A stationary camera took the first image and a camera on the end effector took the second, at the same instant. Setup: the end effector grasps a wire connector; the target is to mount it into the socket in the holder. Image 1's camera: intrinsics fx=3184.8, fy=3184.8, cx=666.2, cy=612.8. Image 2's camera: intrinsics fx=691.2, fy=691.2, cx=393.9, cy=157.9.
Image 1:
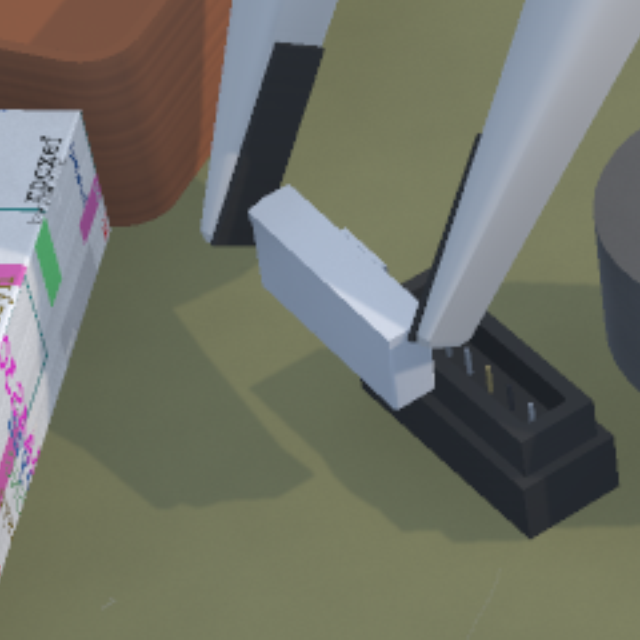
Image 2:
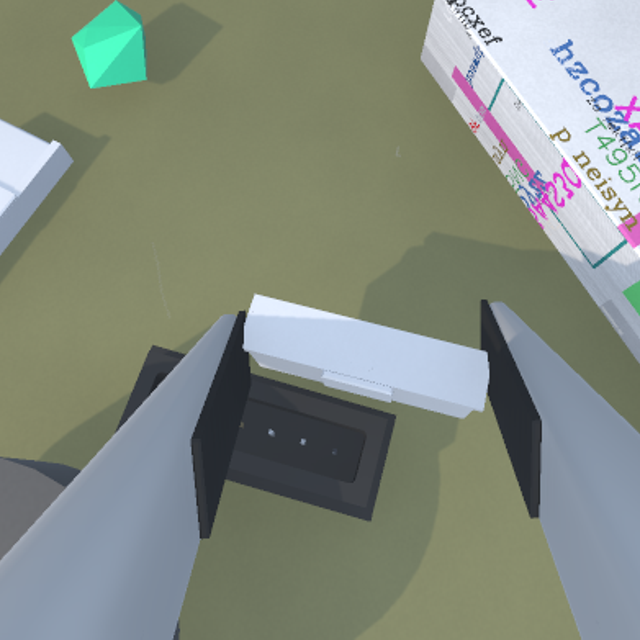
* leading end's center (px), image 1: (347, 335)
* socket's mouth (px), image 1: (476, 351)
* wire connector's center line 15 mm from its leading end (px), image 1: (339, 271)
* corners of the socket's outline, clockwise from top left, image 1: (387, 305), (429, 281), (568, 399), (524, 425)
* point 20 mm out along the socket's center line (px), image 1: (462, 260)
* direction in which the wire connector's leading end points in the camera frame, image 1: [0.02, 0.64, 0.77]
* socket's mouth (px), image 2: (254, 426)
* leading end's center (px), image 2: (366, 369)
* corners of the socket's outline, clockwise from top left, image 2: (158, 370), (367, 431), (354, 484), (137, 421)
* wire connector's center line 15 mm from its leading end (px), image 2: (365, 353)
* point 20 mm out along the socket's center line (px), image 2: (243, 415)
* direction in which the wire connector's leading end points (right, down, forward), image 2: [-0.03, 0.45, 0.89]
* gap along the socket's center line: 1.6 mm
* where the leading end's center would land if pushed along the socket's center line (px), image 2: (365, 370)
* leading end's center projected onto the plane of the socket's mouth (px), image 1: (348, 342)

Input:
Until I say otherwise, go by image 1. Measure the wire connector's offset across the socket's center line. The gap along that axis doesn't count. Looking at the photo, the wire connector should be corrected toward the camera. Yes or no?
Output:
Yes

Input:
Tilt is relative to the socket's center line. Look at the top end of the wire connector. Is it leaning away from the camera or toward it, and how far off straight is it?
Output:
Toward the camera, 4 degrees

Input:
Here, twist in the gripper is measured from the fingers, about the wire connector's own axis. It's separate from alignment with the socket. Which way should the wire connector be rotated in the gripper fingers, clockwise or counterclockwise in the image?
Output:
Counterclockwise

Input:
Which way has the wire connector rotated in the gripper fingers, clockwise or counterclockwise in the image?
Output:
Clockwise

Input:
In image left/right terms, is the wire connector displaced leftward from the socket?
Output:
Yes

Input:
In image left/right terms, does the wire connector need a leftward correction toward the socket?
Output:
No

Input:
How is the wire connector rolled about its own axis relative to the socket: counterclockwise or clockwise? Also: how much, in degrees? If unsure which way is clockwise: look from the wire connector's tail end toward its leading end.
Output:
counterclockwise, 1 deg

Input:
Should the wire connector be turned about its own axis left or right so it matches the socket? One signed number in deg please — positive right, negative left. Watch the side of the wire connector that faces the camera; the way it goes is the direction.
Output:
-1

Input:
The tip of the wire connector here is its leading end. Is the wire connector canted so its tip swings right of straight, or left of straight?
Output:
Left

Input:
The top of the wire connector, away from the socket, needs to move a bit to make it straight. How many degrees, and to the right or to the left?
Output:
2° to the left

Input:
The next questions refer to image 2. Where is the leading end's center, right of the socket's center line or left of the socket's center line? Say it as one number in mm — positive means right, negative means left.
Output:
19.6

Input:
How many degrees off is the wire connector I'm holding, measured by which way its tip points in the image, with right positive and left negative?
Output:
4°

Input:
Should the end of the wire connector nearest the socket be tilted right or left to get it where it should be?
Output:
left
